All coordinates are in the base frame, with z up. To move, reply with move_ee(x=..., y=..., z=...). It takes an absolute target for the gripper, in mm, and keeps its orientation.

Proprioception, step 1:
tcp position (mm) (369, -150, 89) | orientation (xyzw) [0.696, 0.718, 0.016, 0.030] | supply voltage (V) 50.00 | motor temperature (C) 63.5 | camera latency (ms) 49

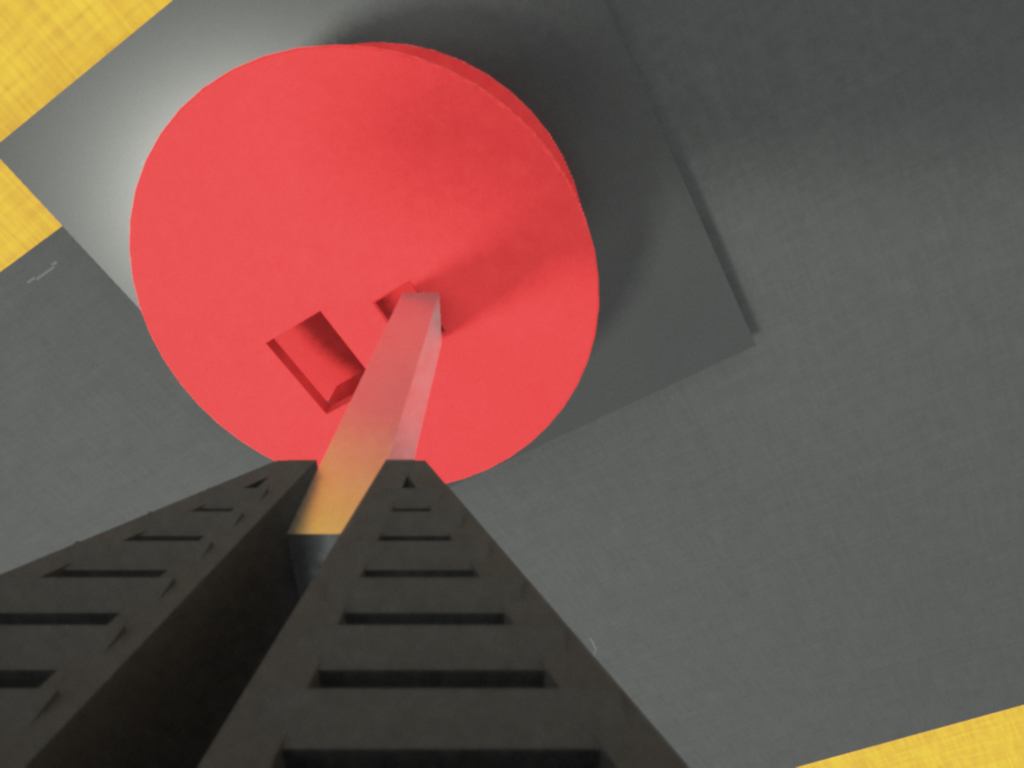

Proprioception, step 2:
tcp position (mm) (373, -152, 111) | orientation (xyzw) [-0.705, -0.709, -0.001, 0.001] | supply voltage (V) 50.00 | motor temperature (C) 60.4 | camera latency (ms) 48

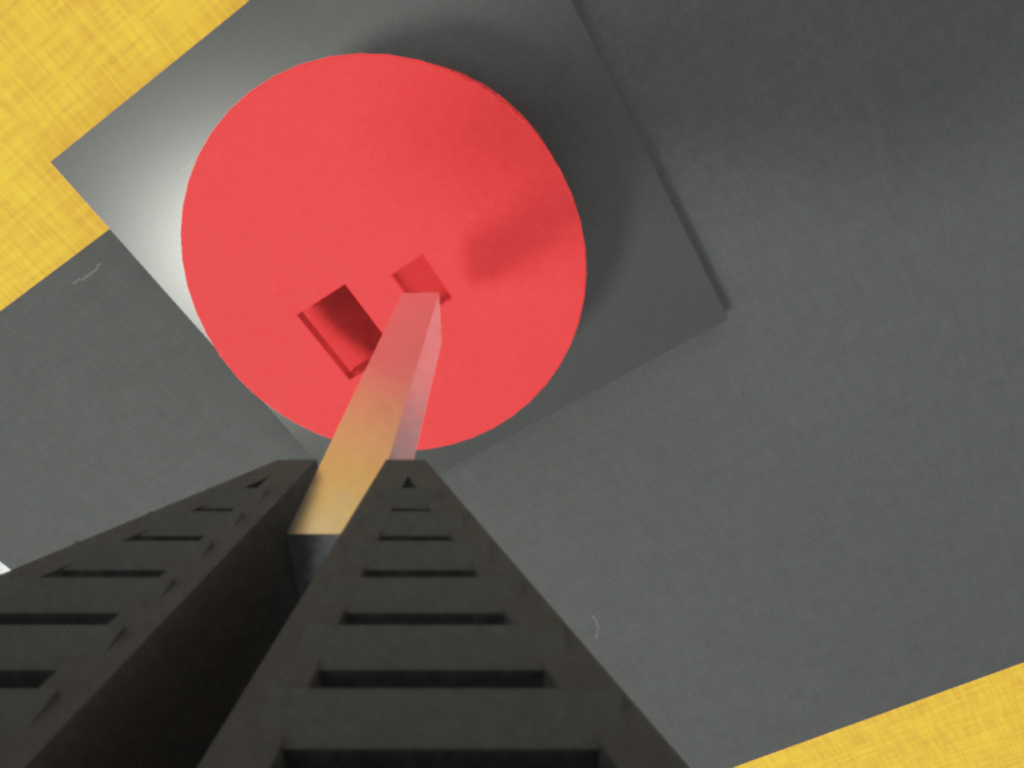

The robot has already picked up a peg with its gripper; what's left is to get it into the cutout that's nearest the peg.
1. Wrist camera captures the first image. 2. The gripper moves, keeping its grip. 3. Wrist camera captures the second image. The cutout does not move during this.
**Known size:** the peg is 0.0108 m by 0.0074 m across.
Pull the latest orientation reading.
[-0.705, -0.709, -0.001, 0.001]

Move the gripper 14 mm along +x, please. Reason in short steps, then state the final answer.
Now at (373, -152, 111)
Move by (14, 0, 0)
x: 373 + 14 = 387
y: -152 + 0 = -152
z: 111 + 0 = 111
Final answer: move_ee(x=387, y=-152, z=111)

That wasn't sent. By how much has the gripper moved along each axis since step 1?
(4, -2, 22)
